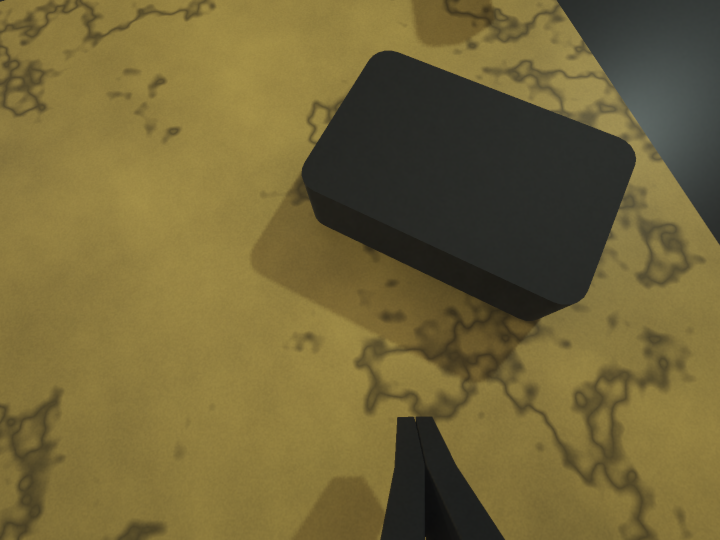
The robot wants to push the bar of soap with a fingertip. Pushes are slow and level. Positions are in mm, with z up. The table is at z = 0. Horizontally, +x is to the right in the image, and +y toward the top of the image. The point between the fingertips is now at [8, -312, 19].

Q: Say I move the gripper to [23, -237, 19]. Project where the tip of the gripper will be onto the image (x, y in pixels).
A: [453, 191]

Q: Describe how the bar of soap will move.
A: It slides along with almost no turn.

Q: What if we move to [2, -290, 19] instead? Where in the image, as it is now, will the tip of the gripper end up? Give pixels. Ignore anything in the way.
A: [391, 362]
